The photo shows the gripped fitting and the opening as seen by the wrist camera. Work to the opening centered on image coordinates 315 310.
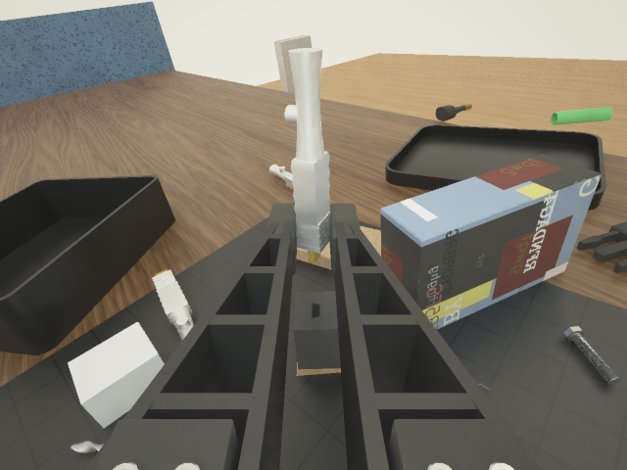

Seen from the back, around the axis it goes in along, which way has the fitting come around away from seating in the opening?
Clockwise
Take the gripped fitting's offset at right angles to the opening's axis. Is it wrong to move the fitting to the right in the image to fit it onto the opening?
Yes
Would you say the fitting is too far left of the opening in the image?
No
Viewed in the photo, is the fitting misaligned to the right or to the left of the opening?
Right
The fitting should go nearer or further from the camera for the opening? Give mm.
Nearer, 10.4 mm.
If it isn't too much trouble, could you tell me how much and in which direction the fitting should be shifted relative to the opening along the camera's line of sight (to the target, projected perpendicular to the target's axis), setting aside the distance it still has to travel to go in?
10.4 mm toward the camera
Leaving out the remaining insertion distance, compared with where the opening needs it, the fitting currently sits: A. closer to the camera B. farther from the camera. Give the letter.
B
